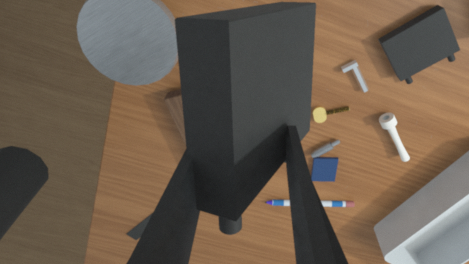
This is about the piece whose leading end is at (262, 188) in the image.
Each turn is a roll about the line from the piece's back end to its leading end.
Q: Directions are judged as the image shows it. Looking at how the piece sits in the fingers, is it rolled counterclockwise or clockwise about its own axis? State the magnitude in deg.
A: Clockwise, 24.5°

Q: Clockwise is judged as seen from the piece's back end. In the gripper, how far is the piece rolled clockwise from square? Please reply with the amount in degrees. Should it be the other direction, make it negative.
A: 24.5
